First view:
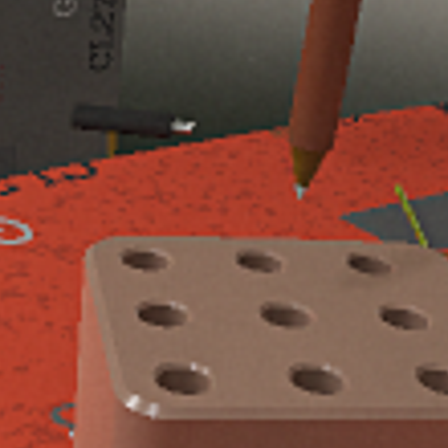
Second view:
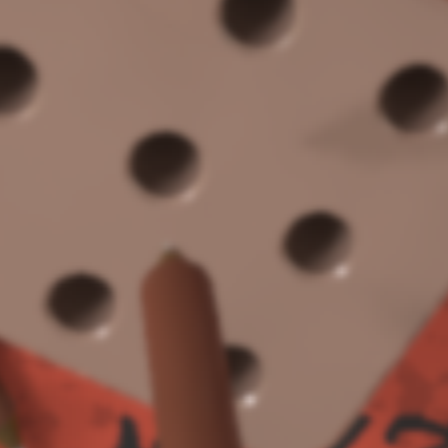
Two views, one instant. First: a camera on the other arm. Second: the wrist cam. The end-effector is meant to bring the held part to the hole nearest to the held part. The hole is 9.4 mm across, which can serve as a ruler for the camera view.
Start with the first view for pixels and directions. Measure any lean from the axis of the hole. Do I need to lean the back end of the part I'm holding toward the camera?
Yes.
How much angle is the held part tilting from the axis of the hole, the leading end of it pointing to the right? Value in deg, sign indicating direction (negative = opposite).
-3
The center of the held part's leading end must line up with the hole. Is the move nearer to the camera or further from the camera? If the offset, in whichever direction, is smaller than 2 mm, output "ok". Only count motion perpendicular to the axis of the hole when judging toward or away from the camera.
ok
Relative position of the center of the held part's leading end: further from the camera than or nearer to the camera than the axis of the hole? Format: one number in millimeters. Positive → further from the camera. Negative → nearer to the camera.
1.2
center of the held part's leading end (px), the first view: (299, 198)
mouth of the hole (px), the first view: (287, 314)
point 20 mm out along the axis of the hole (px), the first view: (301, 217)
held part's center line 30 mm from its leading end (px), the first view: (329, 39)
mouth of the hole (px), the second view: (166, 168)
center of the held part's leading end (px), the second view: (169, 246)
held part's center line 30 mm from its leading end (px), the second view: (190, 385)
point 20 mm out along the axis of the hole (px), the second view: (167, 243)
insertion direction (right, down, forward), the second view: [-0.03, -0.61, 0.79]
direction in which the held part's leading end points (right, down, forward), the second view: [-0.09, -0.61, 0.79]
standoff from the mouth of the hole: 23.3 mm
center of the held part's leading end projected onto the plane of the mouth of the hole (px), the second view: (168, 158)
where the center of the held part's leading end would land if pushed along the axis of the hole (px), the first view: (283, 310)
